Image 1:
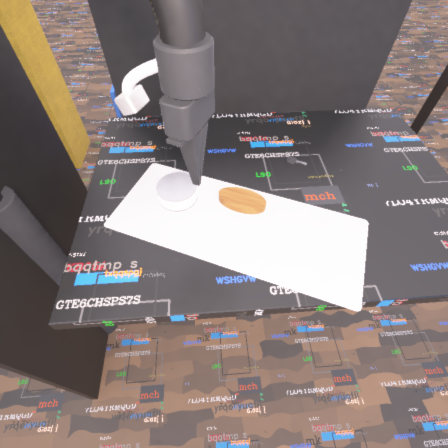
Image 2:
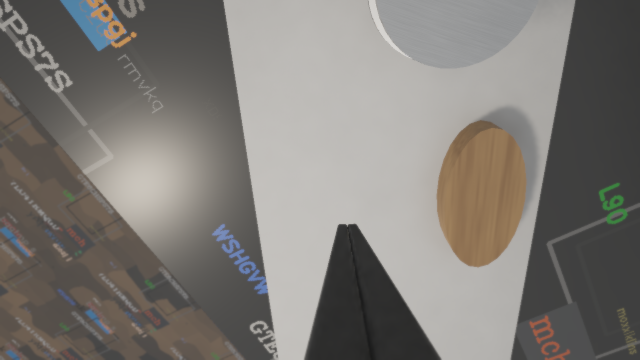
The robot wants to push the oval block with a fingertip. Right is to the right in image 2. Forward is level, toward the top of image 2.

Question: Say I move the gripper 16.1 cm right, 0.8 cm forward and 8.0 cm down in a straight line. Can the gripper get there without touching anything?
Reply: Yes
